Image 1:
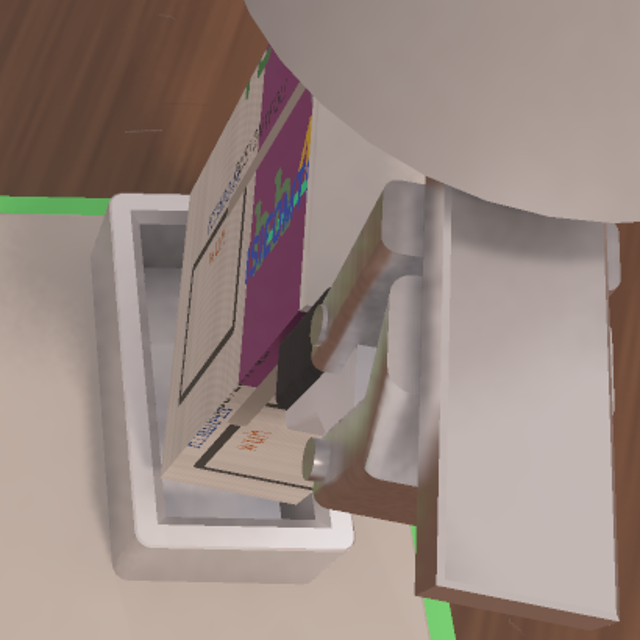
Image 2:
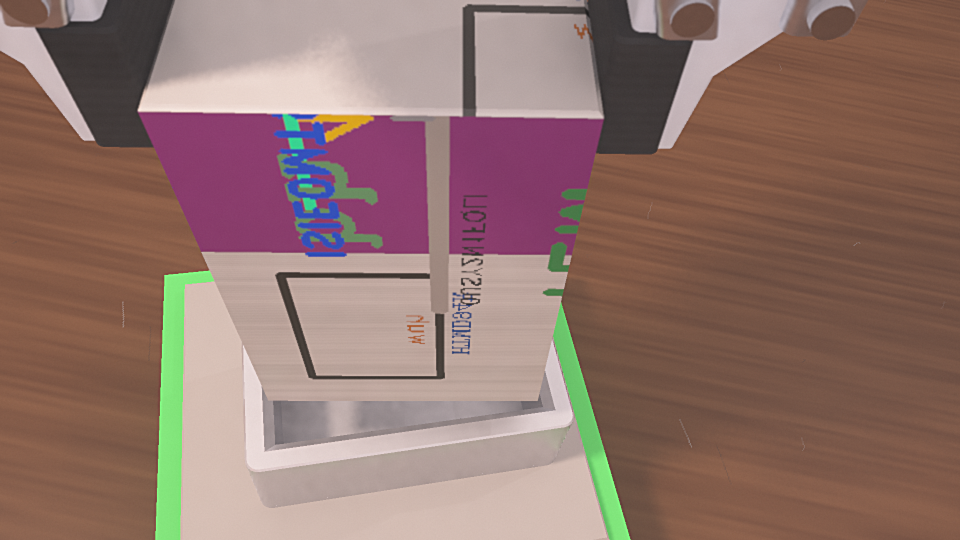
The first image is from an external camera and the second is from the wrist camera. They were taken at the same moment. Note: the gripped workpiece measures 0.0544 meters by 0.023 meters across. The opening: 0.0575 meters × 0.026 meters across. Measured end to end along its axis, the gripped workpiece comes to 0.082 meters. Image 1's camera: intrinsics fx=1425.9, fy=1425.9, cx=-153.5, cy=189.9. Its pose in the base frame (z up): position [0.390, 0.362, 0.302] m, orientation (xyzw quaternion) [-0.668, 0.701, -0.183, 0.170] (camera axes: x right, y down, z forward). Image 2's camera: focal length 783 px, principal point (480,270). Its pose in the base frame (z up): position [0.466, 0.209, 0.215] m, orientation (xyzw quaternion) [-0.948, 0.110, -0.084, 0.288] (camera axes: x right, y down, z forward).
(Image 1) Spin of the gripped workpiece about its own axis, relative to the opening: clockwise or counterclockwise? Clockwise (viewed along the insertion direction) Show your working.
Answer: Across its tip, its midline runs from (178,331) to (300,354)
Matched to the opening, that would run from (178,341) to (300,344)
So it's rolled about 10° clockwise
Answer: clockwise

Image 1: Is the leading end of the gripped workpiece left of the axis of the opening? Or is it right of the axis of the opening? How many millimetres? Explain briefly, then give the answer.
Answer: Tip at (239,343), opening at (225,359)
Gap along the axis ≈ 8.0 mm
Pushed straight in, it lands at (228,360)
Its miss has a component of 3.2 px right
Scale that way ≈ 5.47 px/mm
Offset = 3.2 / 5.47 = 0.6 mm
Answer: 0.6 mm right

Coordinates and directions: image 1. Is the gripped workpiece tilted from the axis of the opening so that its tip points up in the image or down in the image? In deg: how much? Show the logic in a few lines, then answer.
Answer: Tip at (239,343)
50 mm back along its center line: (327,229)
If it were straight, that would be at (323,210)
The difference has a component of 18.8 px down in the image
At about 6.15 px/mm, that's 18.8 / 6.15 = 3.1 mm
Its back end leans asin(3.1 / 50) = 4° that way, so its tip points up in the image
Answer: 4° up
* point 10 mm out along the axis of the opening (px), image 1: (239,338)
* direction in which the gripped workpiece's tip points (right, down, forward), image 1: [-0.01, 0.43, 0.90]
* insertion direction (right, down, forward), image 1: [-0.01, 0.48, 0.88]
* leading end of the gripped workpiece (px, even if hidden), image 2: (406,351)
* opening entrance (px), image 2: (405,366)
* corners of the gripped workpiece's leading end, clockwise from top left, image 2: (285,307), (528,308), (534,399), (272,399)
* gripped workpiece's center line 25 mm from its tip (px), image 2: (400,288)
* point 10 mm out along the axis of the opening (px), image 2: (406,344)
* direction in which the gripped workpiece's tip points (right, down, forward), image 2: [-0.04, 0.56, 0.83]
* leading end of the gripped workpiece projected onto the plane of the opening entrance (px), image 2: (405,369)
